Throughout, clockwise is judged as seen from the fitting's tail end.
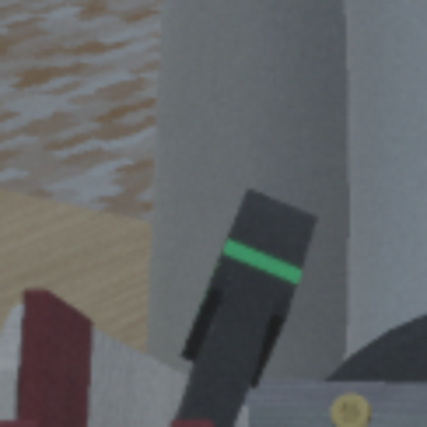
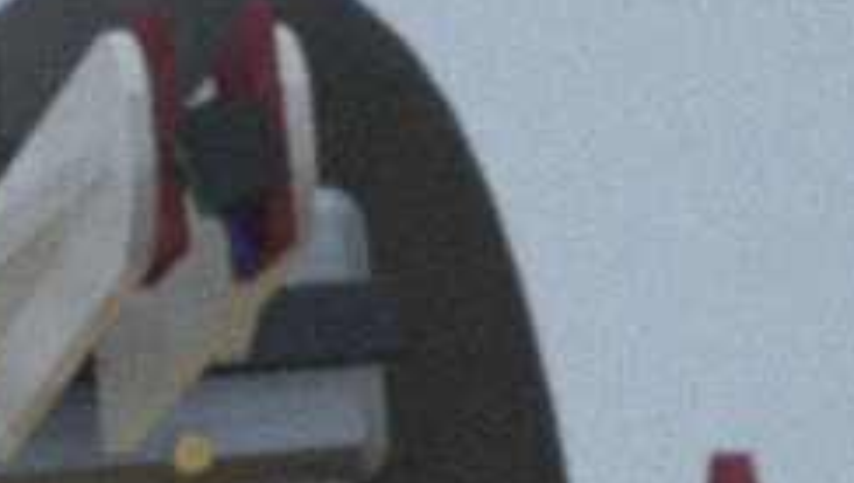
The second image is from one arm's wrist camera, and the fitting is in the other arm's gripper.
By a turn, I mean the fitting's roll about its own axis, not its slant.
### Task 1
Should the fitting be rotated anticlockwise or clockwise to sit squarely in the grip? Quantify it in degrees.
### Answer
anticlockwise, 21°
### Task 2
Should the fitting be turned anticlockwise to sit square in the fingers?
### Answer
yes
